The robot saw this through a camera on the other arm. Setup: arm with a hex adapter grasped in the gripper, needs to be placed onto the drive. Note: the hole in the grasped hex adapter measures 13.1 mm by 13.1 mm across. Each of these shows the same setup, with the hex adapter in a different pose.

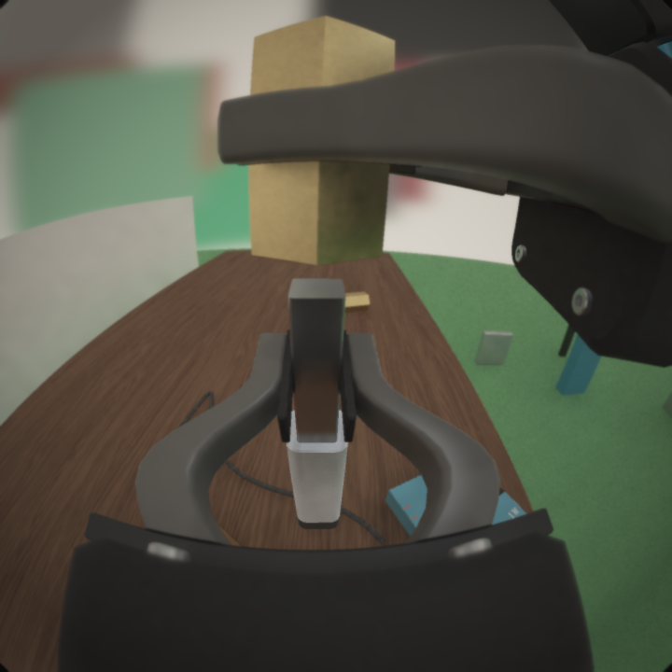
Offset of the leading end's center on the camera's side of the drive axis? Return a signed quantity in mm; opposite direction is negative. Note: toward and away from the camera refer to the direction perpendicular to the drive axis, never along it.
0.1
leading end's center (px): [317, 247]
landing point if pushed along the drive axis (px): [316, 287]
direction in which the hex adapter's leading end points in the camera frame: [-0.04, 0.86, 0.51]

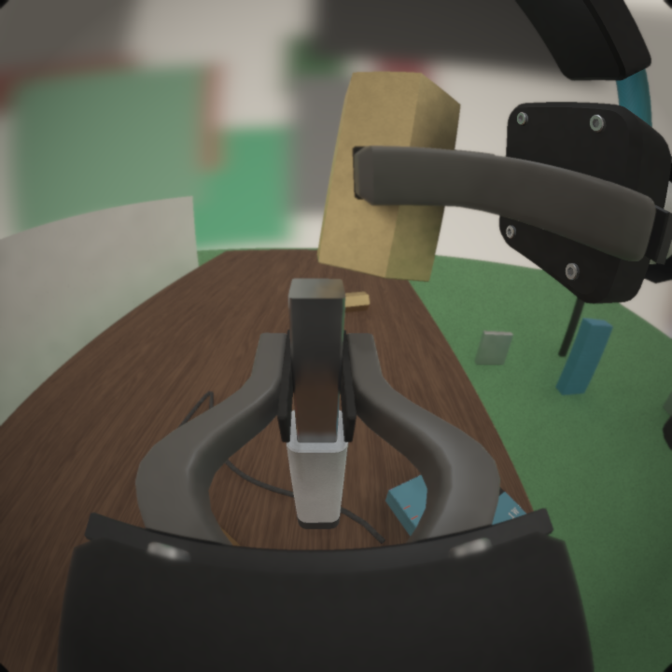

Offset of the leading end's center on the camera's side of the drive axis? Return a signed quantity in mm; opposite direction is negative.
-6.3
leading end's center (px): [369, 267]
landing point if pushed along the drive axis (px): [368, 281]
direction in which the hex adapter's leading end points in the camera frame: [-0.16, 0.92, 0.36]

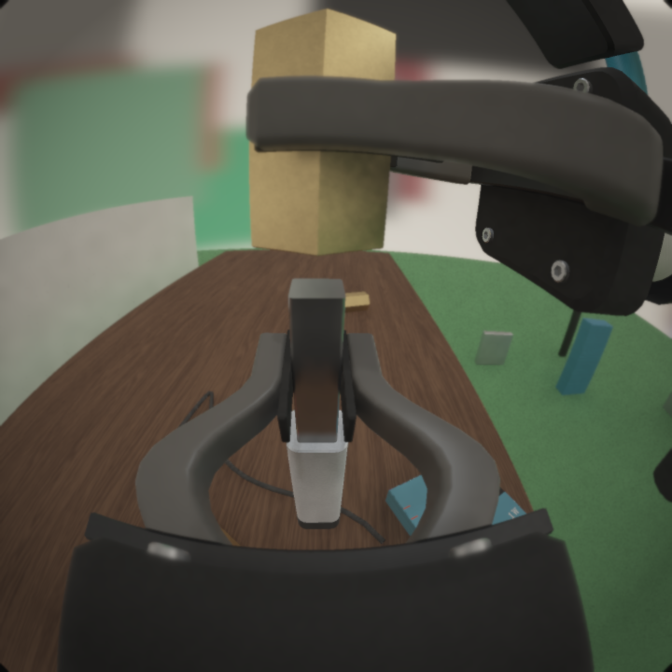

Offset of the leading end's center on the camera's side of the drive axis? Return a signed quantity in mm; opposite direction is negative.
0.0
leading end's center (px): [317, 239]
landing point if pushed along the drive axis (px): [317, 287]
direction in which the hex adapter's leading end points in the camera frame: [-0.04, 0.86, 0.51]

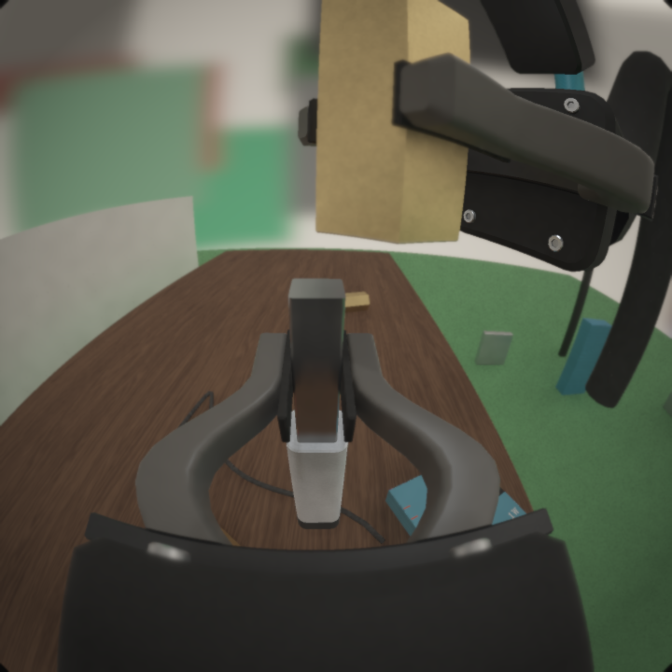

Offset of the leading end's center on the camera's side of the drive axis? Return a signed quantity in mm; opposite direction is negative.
4.6
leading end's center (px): [383, 228]
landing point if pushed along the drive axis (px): [376, 298]
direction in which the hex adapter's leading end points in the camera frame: [-0.03, 0.86, 0.51]

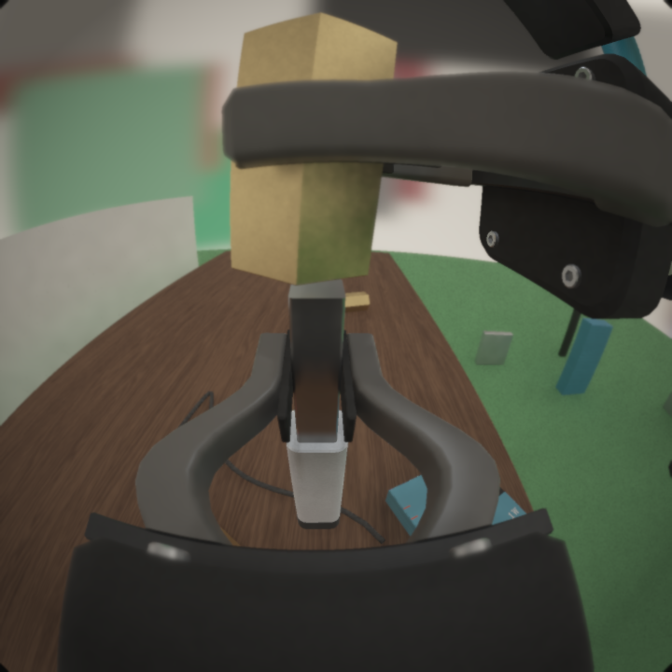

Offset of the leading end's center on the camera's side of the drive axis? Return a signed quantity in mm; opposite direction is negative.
3.7
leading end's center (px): [301, 259]
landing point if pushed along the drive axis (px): [301, 293]
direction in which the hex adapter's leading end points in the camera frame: [-0.10, 0.85, 0.53]

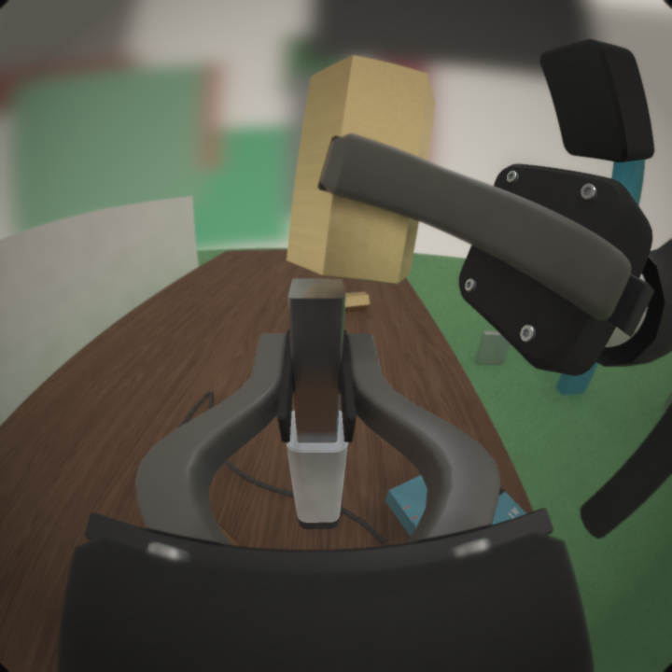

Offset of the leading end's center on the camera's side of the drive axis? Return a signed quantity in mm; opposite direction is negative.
-2.9
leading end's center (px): [350, 267]
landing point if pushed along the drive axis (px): [349, 284]
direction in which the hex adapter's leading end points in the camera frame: [-0.13, 0.91, 0.40]

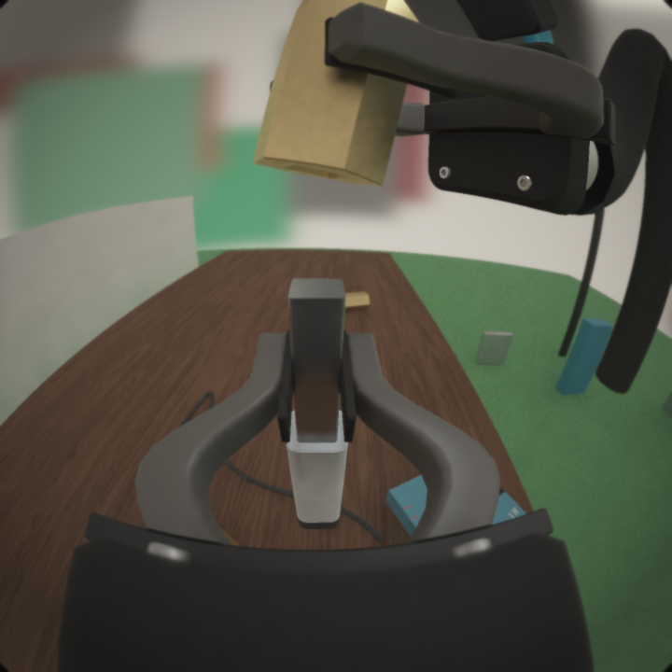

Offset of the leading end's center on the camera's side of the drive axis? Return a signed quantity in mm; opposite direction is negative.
-4.1
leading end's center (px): [315, 172]
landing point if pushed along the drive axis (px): [313, 281]
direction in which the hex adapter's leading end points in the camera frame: [-0.21, 0.88, 0.42]

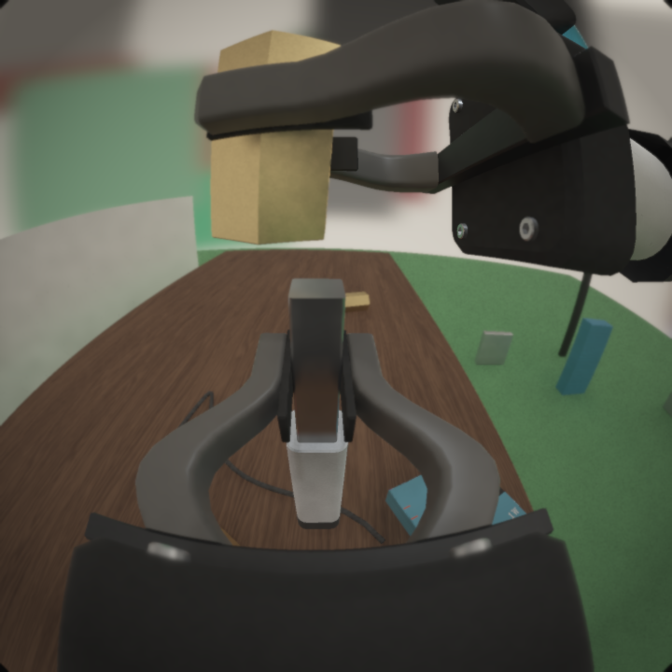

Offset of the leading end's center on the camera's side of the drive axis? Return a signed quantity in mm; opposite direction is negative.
-9.4
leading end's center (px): [272, 232]
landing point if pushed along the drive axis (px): [273, 276]
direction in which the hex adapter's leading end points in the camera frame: [-0.08, 0.86, 0.50]
